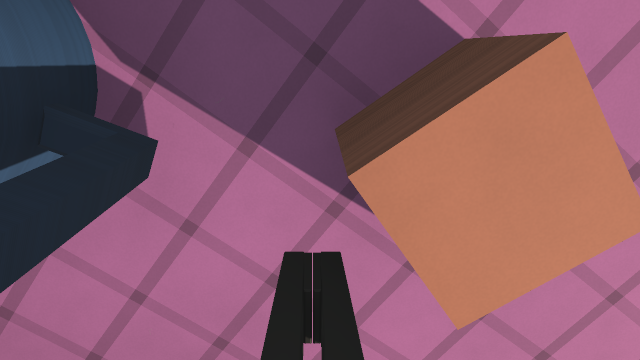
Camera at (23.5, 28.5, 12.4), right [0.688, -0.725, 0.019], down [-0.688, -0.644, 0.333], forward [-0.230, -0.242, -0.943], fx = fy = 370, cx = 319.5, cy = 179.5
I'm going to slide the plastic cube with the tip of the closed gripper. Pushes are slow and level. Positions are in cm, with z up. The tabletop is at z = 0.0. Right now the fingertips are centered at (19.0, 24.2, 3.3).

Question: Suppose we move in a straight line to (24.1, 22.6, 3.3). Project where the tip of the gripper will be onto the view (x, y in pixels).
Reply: (488, 190)

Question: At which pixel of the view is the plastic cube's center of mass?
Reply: (461, 167)

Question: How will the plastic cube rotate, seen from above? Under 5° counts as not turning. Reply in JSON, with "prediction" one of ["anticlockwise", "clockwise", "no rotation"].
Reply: {"prediction": "anticlockwise"}

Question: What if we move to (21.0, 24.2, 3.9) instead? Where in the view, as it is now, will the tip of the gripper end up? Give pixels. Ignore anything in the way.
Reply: (365, 241)

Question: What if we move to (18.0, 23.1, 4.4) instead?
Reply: (318, 349)
